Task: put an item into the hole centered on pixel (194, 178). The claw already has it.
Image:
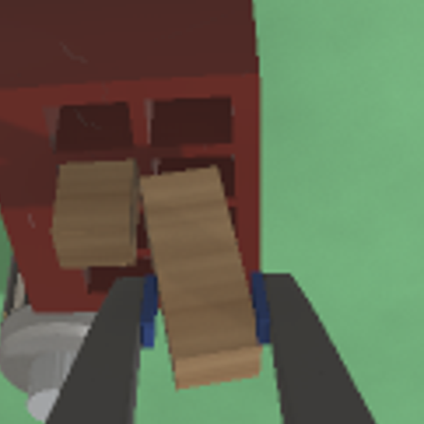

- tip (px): (179, 189)
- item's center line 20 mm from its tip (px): (197, 273)
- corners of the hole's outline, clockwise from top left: (151, 158), (234, 155), (235, 197), (157, 200)
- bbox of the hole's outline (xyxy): [151, 155, 235, 200]
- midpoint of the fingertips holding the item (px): (204, 284)
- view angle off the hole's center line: 45°
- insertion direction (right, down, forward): [-0.01, -0.79, 0.61]
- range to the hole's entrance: 18.0 cm
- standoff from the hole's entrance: 7.6 mm
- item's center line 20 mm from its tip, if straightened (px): (178, 269)
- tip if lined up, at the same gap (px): (194, 205)
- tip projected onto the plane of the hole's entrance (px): (179, 161)

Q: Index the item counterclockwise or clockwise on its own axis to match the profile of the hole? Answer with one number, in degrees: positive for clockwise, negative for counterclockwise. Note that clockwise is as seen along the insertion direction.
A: -2

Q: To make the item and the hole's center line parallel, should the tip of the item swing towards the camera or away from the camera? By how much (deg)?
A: 5° away

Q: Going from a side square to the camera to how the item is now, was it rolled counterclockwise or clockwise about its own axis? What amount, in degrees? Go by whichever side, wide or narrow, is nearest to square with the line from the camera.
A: 6° clockwise

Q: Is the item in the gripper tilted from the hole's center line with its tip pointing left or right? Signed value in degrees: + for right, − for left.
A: -10

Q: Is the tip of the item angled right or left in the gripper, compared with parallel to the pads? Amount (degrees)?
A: 9° left

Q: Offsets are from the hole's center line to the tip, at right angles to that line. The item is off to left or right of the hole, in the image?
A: Left

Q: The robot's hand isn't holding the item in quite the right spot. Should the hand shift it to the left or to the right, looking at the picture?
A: It should shift it to the right.

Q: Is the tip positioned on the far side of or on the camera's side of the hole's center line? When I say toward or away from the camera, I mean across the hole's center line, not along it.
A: camera's side

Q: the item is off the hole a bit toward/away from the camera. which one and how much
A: toward, 4.6 mm
